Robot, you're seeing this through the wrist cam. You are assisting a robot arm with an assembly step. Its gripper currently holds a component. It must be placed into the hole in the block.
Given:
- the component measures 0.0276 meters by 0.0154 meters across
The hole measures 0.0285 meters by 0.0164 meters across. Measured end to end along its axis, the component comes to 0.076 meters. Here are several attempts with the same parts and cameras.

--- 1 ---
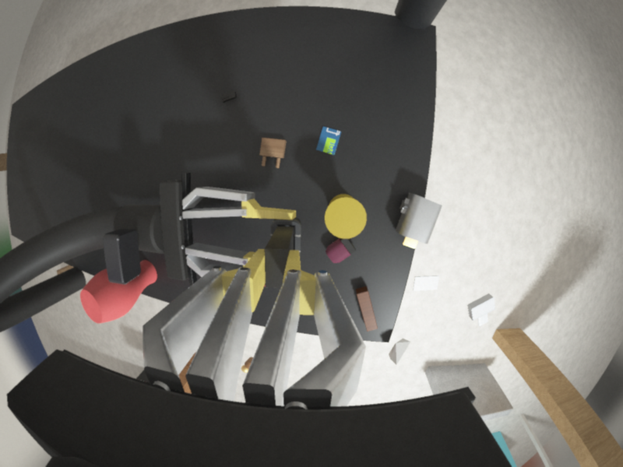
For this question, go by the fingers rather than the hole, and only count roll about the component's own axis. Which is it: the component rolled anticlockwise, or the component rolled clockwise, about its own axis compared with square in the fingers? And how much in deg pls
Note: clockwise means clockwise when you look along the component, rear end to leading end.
0 degrees
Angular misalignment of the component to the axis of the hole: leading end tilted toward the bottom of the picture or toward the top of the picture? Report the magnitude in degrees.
0 degrees
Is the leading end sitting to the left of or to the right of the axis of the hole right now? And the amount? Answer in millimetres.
0 mm
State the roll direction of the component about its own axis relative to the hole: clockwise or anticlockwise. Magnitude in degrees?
0 degrees
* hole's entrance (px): (285, 239)
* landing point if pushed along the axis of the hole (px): (285, 239)

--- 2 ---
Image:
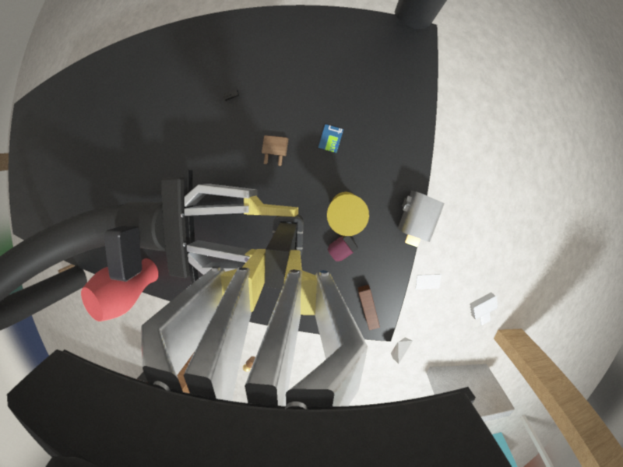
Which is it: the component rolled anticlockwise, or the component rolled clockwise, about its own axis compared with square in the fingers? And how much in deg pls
clockwise, 4 degrees
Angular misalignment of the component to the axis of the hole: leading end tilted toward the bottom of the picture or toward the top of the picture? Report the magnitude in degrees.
up, 3 degrees
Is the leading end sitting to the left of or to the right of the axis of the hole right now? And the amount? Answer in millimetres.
0 mm
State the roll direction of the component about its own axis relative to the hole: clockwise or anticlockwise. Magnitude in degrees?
clockwise, 4 degrees
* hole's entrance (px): (288, 236)
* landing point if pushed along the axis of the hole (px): (287, 236)

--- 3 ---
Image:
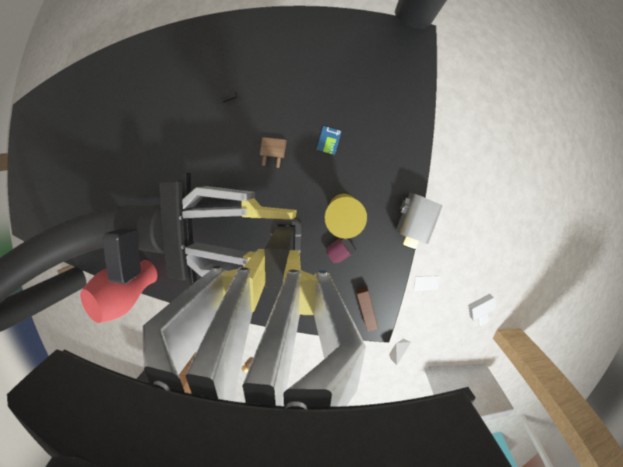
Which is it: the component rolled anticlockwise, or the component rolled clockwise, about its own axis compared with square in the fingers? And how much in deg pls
0 degrees
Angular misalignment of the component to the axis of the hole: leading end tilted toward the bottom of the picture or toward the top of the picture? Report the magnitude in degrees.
0 degrees
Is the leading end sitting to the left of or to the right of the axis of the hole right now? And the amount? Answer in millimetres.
0 mm
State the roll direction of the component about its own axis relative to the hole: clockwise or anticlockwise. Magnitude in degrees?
0 degrees
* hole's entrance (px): (285, 239)
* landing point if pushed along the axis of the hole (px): (285, 239)

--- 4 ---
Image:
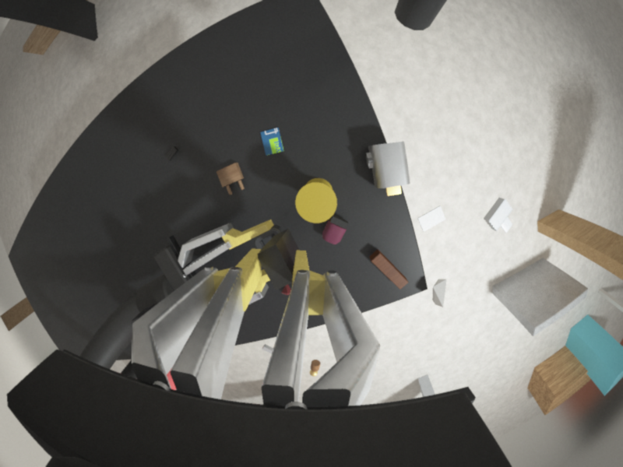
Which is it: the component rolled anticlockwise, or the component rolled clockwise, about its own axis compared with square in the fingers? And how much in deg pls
anticlockwise, 29 degrees
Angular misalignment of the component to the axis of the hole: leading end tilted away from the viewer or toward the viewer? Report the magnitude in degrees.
away, 4 degrees
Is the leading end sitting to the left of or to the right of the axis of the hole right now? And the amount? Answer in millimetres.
right, 13 mm
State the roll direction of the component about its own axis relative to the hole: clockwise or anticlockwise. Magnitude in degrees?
0 degrees
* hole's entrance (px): (273, 249)
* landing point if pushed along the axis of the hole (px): (288, 241)

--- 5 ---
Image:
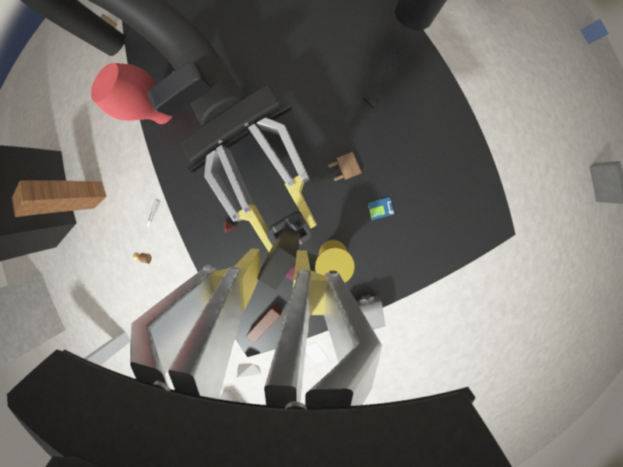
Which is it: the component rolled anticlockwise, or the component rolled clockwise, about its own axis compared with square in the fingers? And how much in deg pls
clockwise, 32 degrees
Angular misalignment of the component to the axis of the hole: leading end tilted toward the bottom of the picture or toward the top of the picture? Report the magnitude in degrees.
0 degrees
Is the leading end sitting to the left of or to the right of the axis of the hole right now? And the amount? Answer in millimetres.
left, 4 mm
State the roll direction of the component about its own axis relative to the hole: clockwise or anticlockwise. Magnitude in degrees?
anticlockwise, 26 degrees
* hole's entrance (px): (290, 234)
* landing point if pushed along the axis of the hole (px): (286, 238)

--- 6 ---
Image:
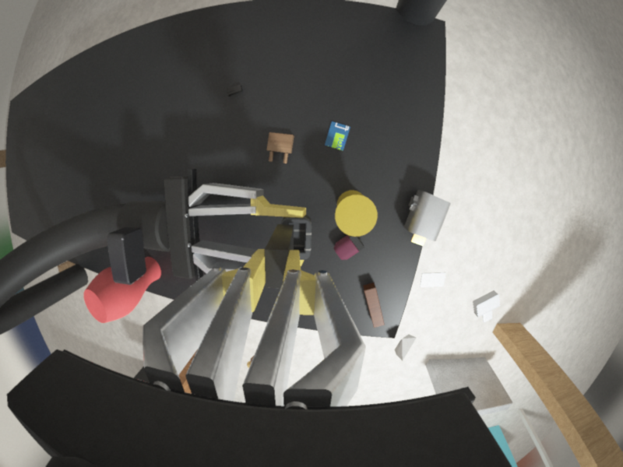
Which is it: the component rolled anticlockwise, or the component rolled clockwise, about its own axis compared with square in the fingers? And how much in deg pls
0 degrees
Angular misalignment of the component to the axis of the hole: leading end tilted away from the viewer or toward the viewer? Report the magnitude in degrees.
0 degrees
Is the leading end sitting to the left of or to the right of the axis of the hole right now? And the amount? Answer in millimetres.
left, 10 mm
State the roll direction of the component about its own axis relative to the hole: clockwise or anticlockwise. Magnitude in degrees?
0 degrees
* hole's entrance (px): (296, 238)
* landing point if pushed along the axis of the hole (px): (285, 238)
